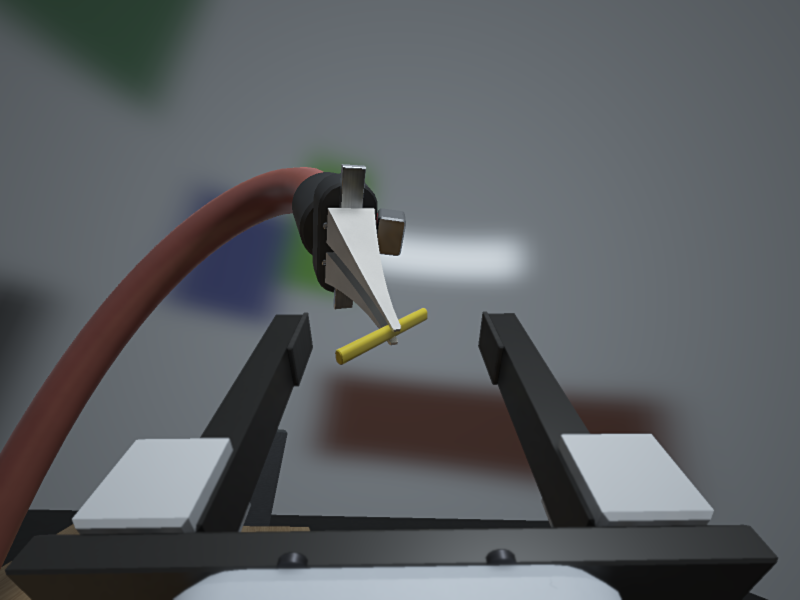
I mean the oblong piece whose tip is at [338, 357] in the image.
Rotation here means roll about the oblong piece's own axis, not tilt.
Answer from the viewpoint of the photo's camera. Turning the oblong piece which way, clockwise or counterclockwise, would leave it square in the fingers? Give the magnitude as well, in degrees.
Clockwise, 18 degrees
